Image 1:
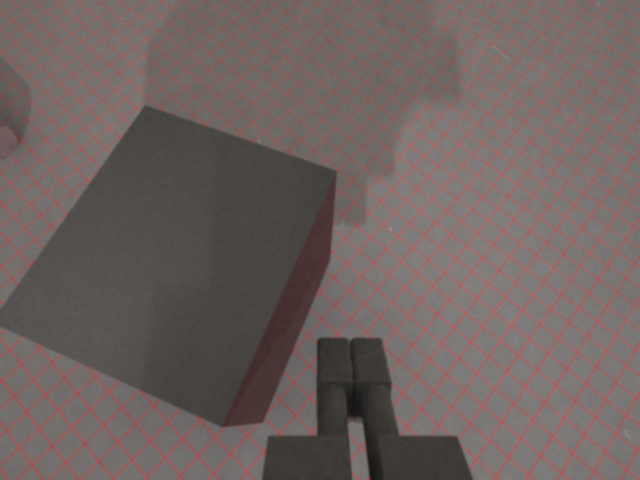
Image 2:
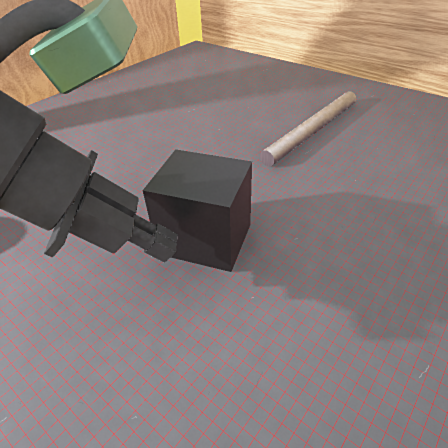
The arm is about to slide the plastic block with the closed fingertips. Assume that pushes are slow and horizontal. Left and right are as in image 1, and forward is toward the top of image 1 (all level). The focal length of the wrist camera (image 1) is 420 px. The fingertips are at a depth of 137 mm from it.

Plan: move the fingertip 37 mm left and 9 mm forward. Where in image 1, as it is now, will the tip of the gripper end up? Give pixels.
[237, 330]

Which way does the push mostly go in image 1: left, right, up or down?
left

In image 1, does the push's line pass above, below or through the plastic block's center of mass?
Below it

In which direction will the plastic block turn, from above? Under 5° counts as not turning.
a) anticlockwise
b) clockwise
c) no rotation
b

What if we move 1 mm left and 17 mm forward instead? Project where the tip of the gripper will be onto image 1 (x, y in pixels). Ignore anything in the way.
[343, 307]

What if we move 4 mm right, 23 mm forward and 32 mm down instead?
[350, 312]

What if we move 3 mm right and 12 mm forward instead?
[356, 320]

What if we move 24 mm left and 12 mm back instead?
[273, 395]

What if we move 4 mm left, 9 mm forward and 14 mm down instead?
[336, 338]

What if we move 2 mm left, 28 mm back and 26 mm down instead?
[341, 448]

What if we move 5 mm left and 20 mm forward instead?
[334, 297]
